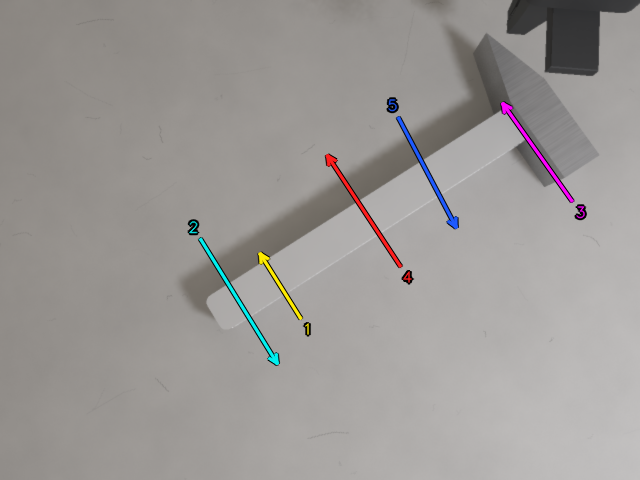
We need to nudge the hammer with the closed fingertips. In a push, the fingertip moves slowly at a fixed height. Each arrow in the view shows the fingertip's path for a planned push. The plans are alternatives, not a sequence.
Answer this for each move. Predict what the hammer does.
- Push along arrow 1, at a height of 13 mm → It slides, and turns clockwise by about 10° (seen from above).
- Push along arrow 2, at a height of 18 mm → It slides, and turns counterclockwise by about 15° (seen from above).
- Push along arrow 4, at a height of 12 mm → It slides, and turns clockwise by about 30° (seen from above).
